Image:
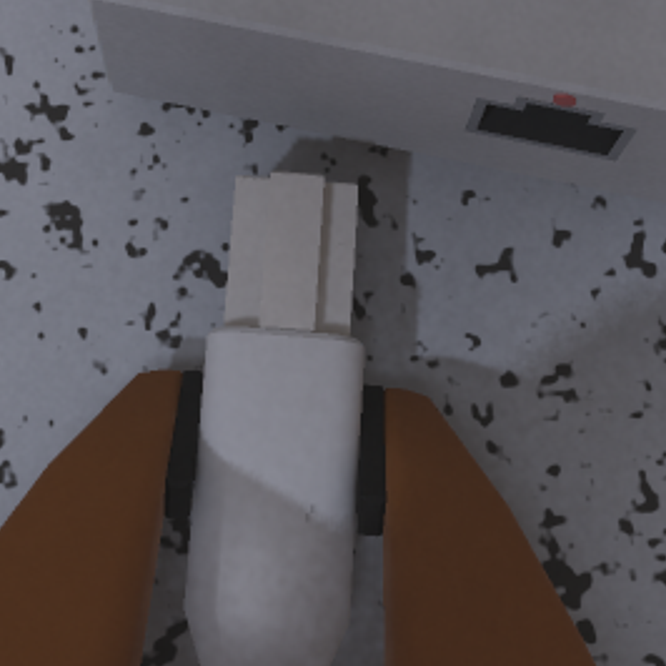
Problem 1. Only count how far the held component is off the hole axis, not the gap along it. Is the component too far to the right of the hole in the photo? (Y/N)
N

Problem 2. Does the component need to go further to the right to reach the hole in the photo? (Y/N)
Y

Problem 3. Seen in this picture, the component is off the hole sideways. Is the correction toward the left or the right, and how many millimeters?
Toward the right, 22.1 mm

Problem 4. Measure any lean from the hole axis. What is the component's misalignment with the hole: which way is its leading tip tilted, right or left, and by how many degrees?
Left, 8 degrees

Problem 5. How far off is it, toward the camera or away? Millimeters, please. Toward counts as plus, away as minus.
-6.4 mm

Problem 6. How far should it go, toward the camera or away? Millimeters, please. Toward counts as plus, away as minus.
+6.4 mm
